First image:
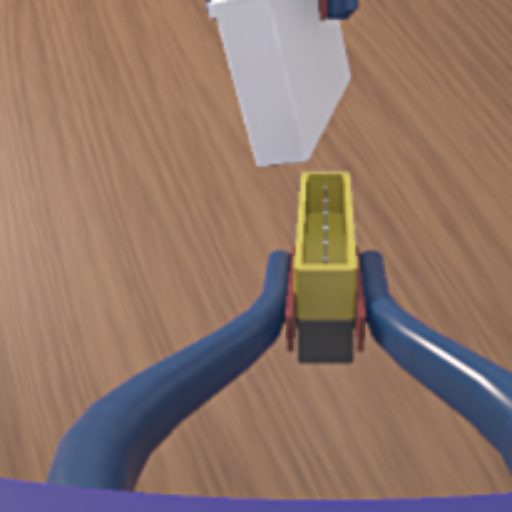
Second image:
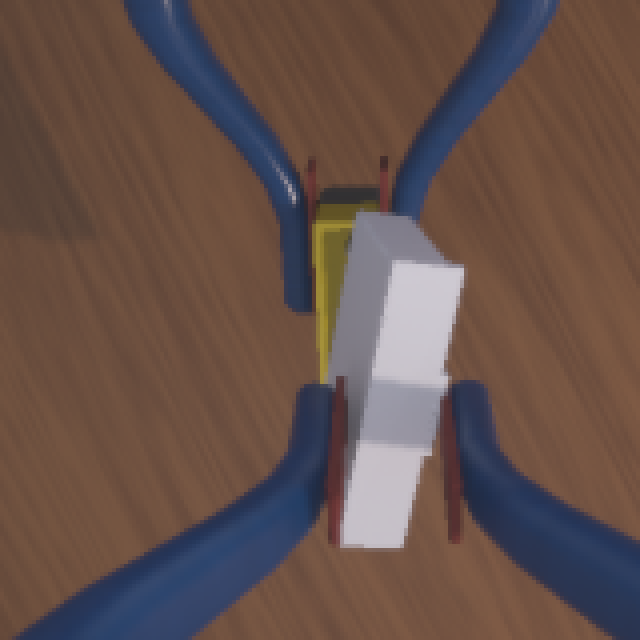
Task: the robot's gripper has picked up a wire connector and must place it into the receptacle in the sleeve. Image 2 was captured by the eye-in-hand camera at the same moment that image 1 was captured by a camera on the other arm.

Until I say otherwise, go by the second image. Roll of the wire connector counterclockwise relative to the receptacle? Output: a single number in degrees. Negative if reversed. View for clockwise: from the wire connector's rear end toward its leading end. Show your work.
Across its leading end, its midline runs from (333, 334) to (388, 340)
Matched to the receptacle, that would run from (333, 340) to (388, 334)
So it's rolled about 12° clockwise
So: -12
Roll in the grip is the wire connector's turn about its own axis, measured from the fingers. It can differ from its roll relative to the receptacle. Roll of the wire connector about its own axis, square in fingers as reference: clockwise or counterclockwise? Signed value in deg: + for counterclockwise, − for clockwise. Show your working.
Across its leading end, its midline runs from (333, 334) to (388, 340)
Square in the fingers, that would run from (333, 340) to (388, 334)
So it's rolled about 12° clockwise
So: -12
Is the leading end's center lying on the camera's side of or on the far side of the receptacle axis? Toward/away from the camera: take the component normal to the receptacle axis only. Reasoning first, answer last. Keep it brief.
The second image: leading end at (361, 337), receptacle at (350, 335)
The first image: leading end at (310, 116), receptacle at (325, 213)
Let g be the gap along the axis, d the offset away from the second image's camera, and s the offset to the right in the second image
s ≈ 1.8 mm
In the second image it looks 0.2 mm out along the axis: 0.4 g + 0.92 d - 0.01 s = 0.2
In the first image it looks 17.4 mm out along the axis: 0.88 g + 0.48 d + 0.04 s = 17.4
Solving: g = 25.6 mm, d = -10.9 mm
So: camera's side
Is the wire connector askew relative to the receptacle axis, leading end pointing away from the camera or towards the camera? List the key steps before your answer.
Leading end at (361, 337)
20 mm back along its center line: (388, 394)
If it were straight, that would be at (358, 397)
The difference has a component of 3.7 px towards the camera
At about 6.72 px/mm, that's 3.7 / 6.72 = 0.6 mm
Its rear end leans asin(0.6 / 20) = 2° that way, so its leading end points away from the camera
So: away
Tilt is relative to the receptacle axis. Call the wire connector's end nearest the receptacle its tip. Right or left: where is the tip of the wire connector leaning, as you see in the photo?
left
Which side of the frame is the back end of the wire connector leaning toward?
Right
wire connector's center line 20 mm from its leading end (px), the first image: (285, 8)
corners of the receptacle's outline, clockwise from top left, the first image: (306, 174), (344, 174), (349, 265), (301, 265)
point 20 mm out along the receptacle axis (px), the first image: (325, 124)
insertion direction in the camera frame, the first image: [0.00, 0.86, 0.51]
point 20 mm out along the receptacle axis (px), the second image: (346, 384)
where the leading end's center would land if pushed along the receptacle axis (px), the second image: (364, 278)
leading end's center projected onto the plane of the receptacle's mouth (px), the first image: (311, 239)
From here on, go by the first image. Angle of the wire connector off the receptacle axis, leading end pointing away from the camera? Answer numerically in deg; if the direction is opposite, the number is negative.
0
